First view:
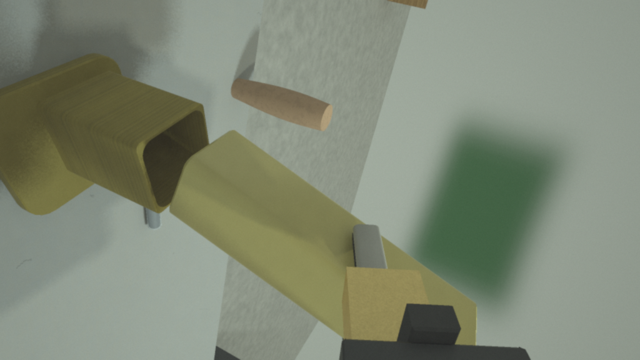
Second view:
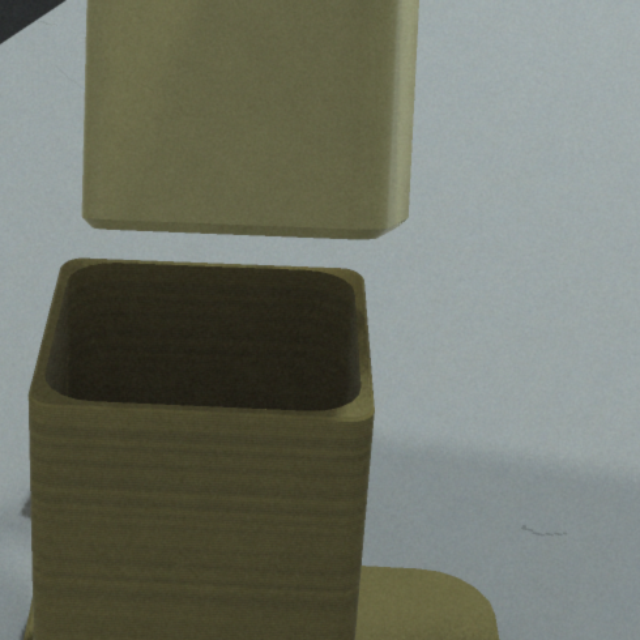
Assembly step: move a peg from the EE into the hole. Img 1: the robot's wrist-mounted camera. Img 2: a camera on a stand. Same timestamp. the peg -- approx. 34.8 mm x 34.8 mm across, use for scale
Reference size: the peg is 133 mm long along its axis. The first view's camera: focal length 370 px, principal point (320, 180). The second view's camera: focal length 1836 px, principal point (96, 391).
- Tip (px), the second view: (251, 227)
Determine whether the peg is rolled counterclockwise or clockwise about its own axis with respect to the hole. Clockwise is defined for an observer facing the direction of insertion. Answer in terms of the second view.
Clockwise
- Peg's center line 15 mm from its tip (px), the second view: (255, 99)
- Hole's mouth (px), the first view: (180, 158)
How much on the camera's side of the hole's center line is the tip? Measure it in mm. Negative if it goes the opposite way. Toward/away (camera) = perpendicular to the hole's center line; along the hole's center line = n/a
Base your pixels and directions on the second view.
4.9
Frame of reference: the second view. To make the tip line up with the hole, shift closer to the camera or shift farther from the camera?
Farther
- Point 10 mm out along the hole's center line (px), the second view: (208, 259)
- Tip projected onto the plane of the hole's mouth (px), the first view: (171, 156)
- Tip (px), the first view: (201, 169)
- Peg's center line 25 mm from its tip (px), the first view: (247, 202)
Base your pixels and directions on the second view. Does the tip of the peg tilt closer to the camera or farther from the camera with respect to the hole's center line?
Closer
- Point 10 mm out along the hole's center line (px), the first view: (197, 166)
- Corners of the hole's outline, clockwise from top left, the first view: (139, 147), (201, 105), (211, 167), (159, 212)
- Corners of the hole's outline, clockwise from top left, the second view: (71, 260), (353, 271), (363, 413), (38, 398)
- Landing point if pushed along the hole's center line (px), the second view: (245, 351)
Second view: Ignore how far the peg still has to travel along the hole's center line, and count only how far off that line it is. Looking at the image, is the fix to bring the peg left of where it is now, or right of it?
The fix is to bring it left.
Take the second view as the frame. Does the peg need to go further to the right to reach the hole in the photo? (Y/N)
N
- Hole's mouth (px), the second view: (206, 331)
